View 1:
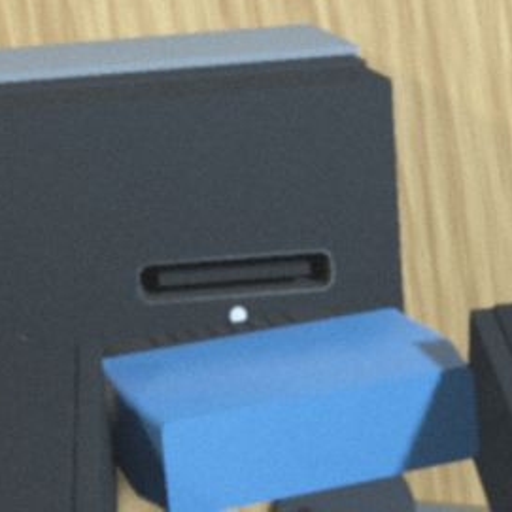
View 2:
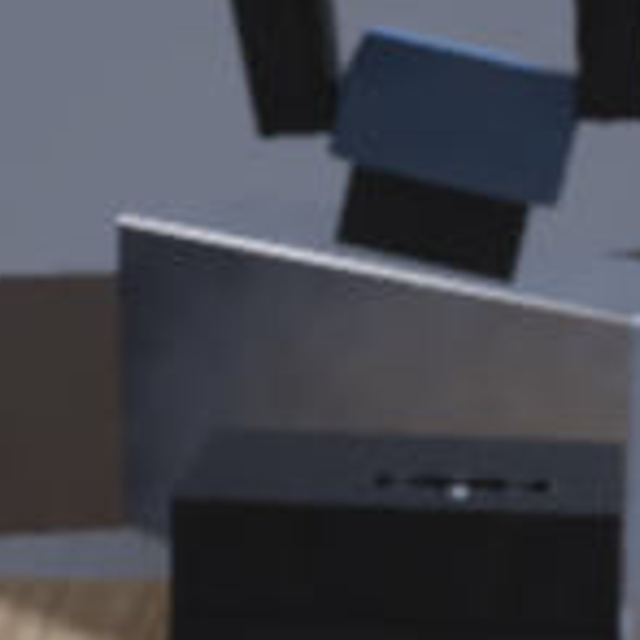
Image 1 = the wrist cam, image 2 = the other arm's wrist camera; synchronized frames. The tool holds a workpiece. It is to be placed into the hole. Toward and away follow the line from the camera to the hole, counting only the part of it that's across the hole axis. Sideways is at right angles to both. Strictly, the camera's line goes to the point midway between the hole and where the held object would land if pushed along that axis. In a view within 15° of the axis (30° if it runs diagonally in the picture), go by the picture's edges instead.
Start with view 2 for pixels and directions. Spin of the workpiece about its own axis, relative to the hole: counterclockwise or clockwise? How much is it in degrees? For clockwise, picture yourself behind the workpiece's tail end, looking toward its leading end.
1 degree counterclockwise
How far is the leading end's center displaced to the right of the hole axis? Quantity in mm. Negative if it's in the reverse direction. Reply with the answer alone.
-6
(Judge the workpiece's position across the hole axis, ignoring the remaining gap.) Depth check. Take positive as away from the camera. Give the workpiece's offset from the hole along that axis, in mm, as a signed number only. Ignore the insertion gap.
+2
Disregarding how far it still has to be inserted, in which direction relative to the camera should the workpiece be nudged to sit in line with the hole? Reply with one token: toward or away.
toward
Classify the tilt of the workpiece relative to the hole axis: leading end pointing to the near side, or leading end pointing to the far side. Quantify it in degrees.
1 degree to the near side
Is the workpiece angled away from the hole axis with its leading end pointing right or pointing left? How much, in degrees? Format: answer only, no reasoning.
12 degrees left
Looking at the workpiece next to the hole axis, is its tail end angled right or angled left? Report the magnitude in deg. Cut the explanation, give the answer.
12 degrees right
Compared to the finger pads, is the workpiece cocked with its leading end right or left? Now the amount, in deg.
16 degrees left
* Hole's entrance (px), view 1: (235, 276)
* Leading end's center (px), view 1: (216, 344)
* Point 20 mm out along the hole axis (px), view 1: (256, 323)
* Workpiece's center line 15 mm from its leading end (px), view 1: (264, 387)
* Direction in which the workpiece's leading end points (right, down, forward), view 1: [-0.21, -0.06, 0.98]
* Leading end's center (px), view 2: (423, 261)
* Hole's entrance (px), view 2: (462, 483)
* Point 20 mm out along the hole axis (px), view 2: (464, 345)
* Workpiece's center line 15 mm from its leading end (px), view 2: (448, 157)
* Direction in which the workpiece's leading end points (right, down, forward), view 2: [-0.22, 0.95, 0.24]
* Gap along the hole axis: 31 mm
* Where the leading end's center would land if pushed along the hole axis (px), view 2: (421, 478)
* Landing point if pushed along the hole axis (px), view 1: (190, 266)
